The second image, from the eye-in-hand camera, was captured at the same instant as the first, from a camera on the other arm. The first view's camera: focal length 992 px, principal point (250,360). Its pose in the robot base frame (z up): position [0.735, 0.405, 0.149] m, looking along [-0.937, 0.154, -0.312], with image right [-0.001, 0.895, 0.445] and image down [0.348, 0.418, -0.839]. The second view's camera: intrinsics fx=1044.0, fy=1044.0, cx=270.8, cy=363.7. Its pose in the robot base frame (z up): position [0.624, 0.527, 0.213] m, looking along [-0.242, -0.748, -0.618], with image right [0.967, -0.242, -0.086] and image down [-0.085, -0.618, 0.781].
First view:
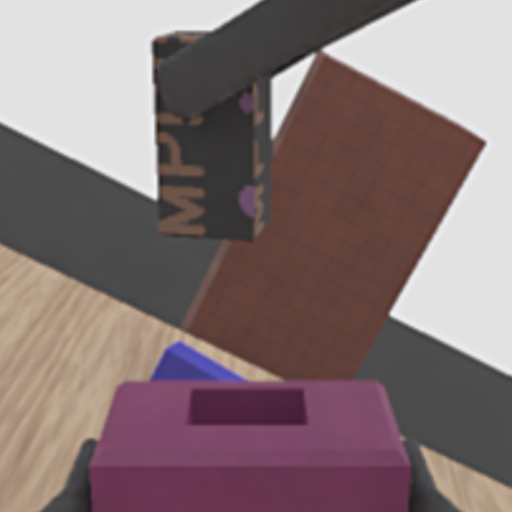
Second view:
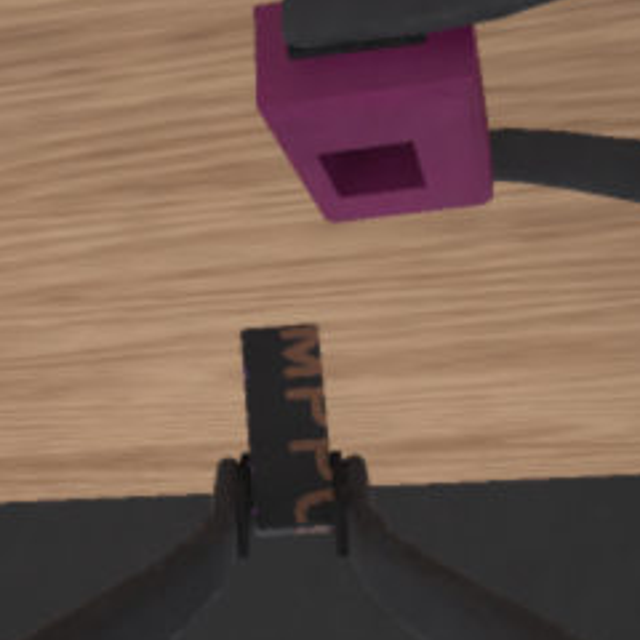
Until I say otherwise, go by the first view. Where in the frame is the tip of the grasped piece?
(216,229)
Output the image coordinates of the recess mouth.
(247,406)
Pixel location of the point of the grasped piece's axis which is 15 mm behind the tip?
(214,127)
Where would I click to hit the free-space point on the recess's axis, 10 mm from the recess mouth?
(247,339)
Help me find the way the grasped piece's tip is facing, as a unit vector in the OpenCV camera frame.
[0.00, 0.92, 0.39]
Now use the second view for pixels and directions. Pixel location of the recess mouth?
(374,171)
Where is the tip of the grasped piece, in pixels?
(279,338)
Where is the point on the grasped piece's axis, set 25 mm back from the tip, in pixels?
(293,510)
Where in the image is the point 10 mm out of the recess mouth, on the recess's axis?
(377,238)
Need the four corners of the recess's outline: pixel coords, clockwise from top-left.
(316,154), (412,141), (427,187), (339,198)
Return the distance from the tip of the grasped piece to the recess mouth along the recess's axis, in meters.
0.0218 m
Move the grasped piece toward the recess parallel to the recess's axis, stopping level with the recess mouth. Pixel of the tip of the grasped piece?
(274,197)
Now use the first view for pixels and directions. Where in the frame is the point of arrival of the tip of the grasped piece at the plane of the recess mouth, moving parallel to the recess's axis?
(218,366)
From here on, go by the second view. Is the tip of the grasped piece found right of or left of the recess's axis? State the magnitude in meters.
left, 0.0146 m
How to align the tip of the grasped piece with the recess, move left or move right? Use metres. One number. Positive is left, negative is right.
-0.0146
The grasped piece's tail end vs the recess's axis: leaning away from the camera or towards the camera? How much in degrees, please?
0°
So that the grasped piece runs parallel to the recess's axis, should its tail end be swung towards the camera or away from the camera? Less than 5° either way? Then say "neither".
neither
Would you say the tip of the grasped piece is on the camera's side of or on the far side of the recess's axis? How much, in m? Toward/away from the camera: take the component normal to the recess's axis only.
far side, 0.0076 m
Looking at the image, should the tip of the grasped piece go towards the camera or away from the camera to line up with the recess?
towards
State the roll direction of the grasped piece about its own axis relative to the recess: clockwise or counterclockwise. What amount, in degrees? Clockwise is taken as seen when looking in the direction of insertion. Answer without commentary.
clockwise, 14°
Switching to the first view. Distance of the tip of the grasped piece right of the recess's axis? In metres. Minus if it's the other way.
-0.0043
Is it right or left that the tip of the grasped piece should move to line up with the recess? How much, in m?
right, 0.0043 m
